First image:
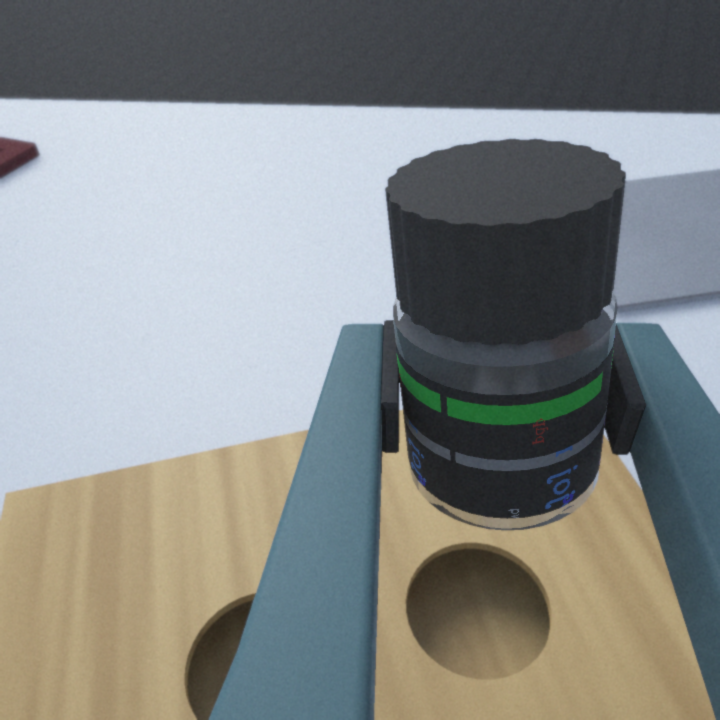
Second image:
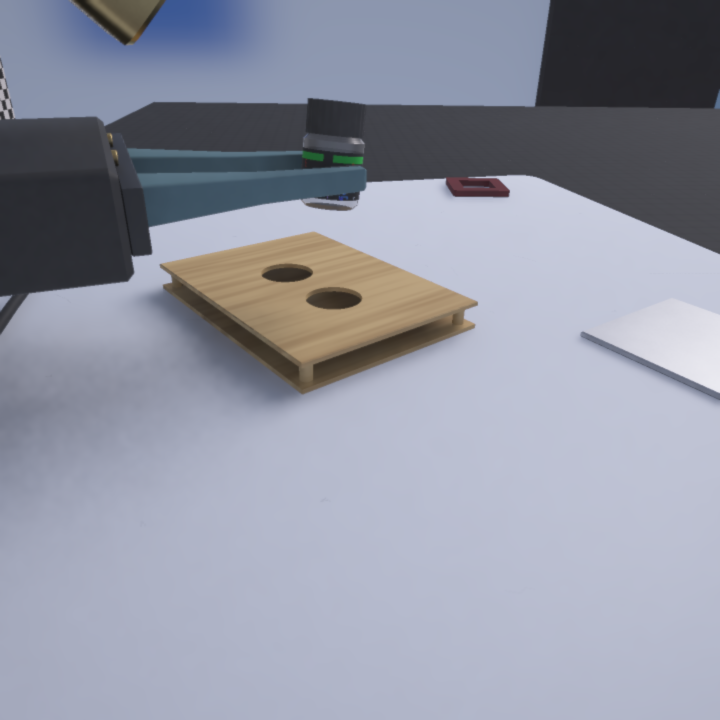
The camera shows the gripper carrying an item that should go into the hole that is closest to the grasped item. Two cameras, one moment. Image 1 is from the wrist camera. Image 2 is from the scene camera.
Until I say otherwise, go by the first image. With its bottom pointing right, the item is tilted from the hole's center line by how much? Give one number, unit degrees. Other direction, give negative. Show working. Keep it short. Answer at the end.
Bottom at [501, 469]
30 mm back along its center line: [501, 260]
If it were straight, that would be at [531, 278]
The difference has a component of 33.4 px left
At about 10.1 px/mm, that's 33.4 / 10.1 = 3.3 mm
Its rear end leans asin(3.3 / 30) = 6° that way, so its bottom points right
Final answer: +6
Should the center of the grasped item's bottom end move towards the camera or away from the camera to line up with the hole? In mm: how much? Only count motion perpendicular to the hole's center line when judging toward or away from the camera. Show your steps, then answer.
The first image: bottom at [501, 469], hole at [477, 605]
The second image: bottom at [328, 206], hole at [333, 297]
Let g be the gap along the axis, d the offset away from the first image's camera, and s the offset to the right in the first image
s ≈ 0.4 mm
In the first image it looks 17.0 mm out along the axis: 0.47 g + 0.88 d = 17.0
In the second image it looks 36.3 mm out along the axis: 0.92 g + 0.05 d - 0.39 s = 36.3
Solving: g = 39.7 mm, d = -1.9 mm
Final answer: 1.9 mm away
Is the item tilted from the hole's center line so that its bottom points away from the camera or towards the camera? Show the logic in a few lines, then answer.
If it were straight, the item would be seen about 39° from end-on
It's seen about 45° from end-on
Its rear end leans 45 - 39 = 6° away from the camera, so its bottom points towards the camera
Final answer: towards
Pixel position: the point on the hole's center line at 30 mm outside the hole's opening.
[493, 501]
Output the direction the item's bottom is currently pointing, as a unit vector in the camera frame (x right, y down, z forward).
[0.12, 0.81, 0.57]
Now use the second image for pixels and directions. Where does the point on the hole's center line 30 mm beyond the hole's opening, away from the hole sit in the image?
[333, 230]
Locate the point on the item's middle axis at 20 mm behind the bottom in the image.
[333, 154]
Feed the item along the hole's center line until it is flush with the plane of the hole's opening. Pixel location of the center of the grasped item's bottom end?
[329, 298]
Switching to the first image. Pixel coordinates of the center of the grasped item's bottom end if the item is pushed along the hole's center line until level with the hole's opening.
[478, 616]
